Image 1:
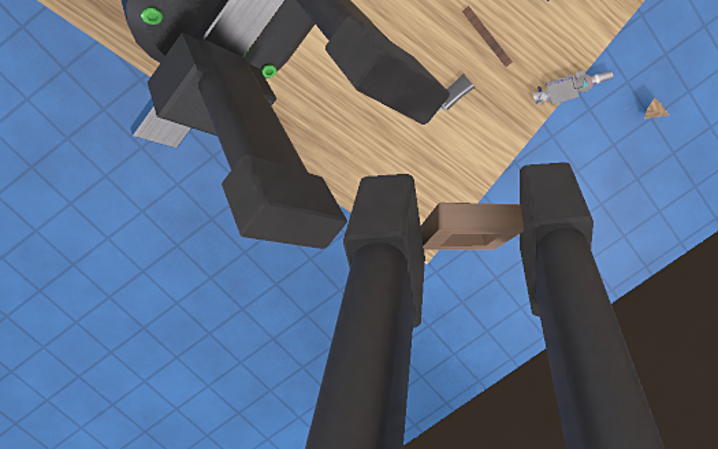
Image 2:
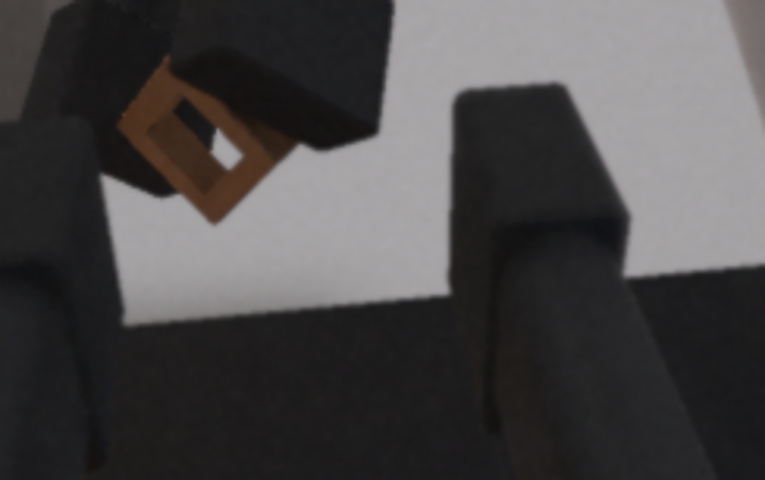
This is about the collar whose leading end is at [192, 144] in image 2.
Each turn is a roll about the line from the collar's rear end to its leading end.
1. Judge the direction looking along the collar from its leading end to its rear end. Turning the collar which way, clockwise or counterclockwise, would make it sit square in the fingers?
Clockwise
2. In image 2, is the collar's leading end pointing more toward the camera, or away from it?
Toward
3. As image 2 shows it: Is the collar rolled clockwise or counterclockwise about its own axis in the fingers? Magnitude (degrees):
Counterclockwise, 19.1°
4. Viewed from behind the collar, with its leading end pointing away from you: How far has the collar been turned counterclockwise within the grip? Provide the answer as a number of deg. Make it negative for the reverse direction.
-19.1
